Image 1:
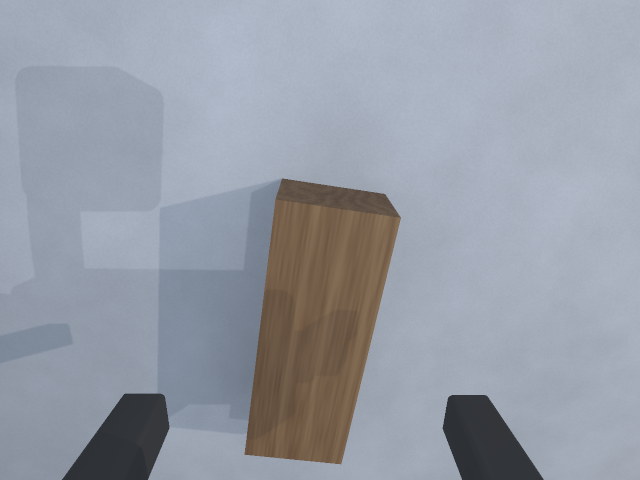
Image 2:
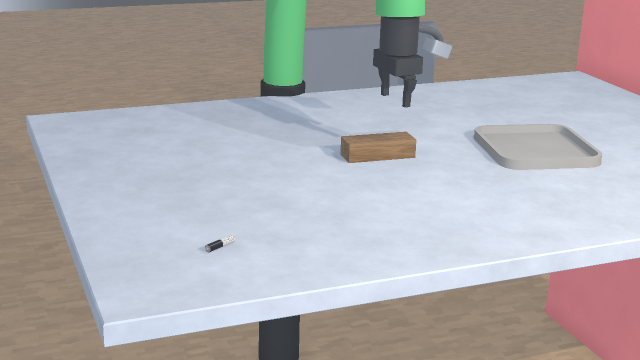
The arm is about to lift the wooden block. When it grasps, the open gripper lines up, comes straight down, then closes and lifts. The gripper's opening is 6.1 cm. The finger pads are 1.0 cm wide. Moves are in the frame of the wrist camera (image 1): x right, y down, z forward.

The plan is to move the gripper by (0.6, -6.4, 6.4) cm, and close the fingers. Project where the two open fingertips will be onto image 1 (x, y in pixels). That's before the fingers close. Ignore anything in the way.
(249, 170) and (409, 173)

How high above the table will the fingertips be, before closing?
0.9 cm

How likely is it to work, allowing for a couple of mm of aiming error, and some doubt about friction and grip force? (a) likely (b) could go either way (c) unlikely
c

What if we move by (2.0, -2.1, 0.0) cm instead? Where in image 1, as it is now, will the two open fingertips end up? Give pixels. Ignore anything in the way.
(258, 318) and (534, 321)

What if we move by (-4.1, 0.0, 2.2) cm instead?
(45, 378) and (270, 379)

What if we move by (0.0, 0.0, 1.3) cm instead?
(187, 389) and (428, 390)

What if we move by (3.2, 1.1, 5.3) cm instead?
(315, 377) and (487, 378)

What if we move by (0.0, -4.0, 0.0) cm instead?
(167, 230) and (445, 234)

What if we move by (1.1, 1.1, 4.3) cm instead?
(253, 390) and (439, 391)

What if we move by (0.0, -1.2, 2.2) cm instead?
(197, 335) and (420, 337)

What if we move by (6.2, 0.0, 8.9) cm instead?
(385, 325) and (521, 326)
